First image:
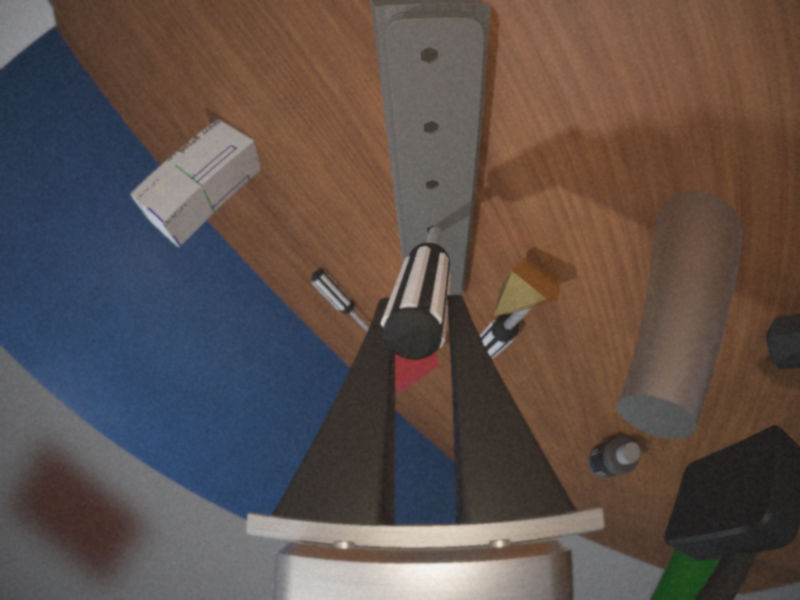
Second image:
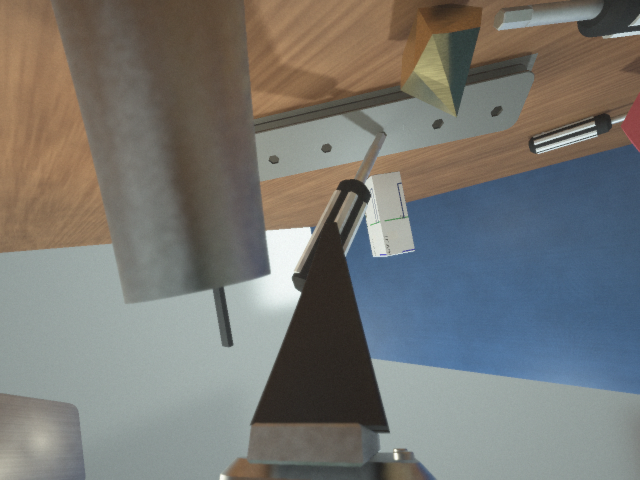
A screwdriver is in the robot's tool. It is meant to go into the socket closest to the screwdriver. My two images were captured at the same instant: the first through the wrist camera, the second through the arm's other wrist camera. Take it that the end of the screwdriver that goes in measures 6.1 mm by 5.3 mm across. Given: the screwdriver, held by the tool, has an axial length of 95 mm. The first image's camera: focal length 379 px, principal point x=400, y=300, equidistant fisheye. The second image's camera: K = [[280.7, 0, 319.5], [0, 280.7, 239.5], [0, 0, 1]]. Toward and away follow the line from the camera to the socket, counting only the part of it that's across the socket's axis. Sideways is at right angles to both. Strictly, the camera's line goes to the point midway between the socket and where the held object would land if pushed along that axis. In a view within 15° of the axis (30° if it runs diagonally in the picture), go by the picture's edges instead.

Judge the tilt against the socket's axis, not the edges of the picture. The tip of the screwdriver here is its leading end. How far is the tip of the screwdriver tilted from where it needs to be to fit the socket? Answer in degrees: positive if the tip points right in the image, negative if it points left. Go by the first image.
+5°

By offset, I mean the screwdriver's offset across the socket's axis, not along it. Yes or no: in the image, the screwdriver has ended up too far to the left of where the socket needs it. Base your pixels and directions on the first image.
No

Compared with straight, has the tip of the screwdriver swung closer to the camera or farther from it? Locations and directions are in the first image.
farther
